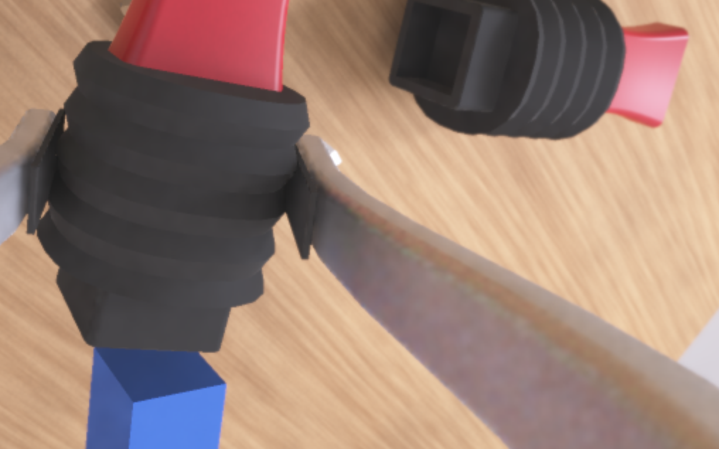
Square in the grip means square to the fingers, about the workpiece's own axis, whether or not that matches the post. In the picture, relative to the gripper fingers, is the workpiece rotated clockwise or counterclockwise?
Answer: It's rotated counterclockwise.
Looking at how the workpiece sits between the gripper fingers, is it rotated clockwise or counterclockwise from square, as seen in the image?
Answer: Counterclockwise
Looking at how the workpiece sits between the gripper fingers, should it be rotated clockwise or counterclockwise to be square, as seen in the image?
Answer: Clockwise
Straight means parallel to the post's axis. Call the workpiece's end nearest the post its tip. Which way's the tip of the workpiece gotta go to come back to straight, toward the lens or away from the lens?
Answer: Away
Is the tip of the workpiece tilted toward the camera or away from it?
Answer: toward
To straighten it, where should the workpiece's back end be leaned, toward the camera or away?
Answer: It should be leaned toward the camera.
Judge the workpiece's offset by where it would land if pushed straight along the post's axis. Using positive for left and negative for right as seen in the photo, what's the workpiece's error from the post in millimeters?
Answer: +4.8 mm
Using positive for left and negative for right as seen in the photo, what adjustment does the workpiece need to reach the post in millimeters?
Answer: -4.8 mm
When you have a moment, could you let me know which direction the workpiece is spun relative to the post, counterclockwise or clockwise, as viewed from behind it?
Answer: Clockwise
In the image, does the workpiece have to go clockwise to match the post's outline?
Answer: No.
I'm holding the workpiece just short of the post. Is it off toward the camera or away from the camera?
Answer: It's off toward the camera.
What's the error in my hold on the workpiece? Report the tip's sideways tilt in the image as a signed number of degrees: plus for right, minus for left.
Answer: -8.0°
